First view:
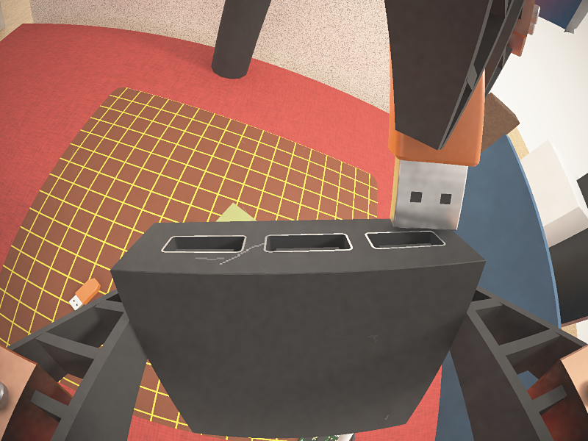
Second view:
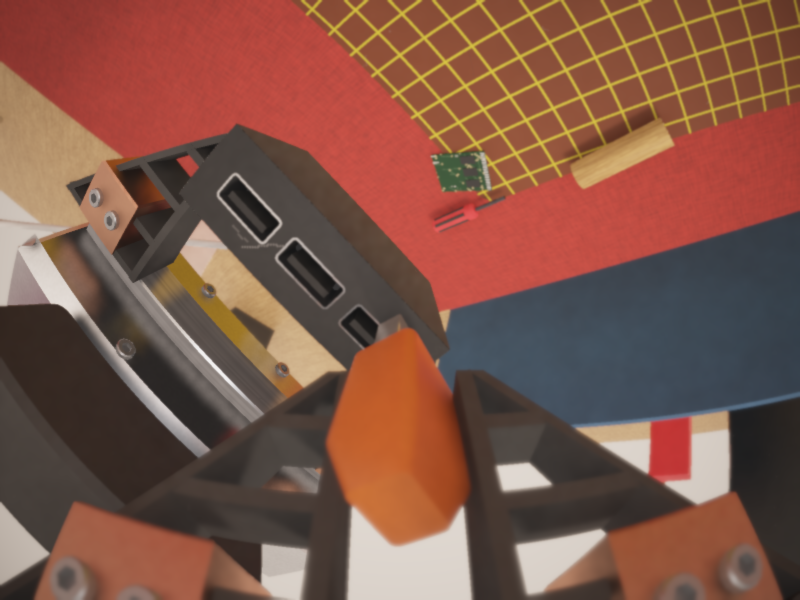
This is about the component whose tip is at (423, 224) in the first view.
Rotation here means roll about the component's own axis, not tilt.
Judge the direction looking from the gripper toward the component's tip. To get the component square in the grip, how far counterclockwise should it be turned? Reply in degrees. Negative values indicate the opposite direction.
-29.4

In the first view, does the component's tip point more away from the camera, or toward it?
Away
